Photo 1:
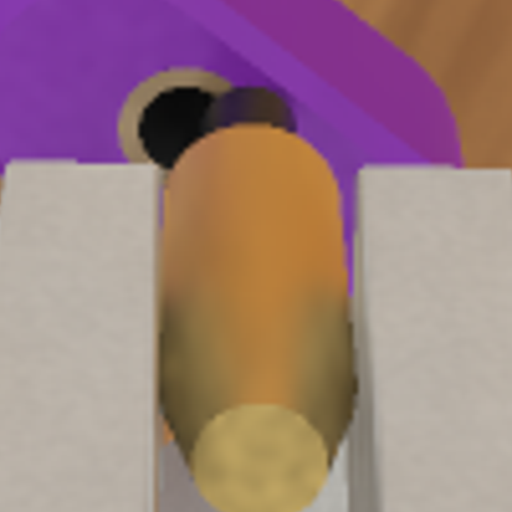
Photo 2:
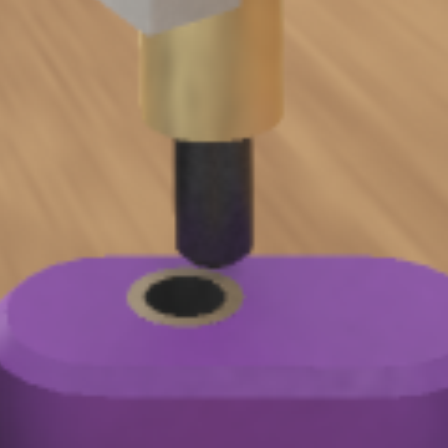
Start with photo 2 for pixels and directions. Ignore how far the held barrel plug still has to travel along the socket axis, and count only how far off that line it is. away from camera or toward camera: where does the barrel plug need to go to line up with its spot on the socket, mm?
toward camera, 3.3 mm
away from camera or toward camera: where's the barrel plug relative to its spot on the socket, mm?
away from camera, 3.3 mm
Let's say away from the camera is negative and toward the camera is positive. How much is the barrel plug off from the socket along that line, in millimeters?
-3.3 mm
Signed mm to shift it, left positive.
2.1 mm
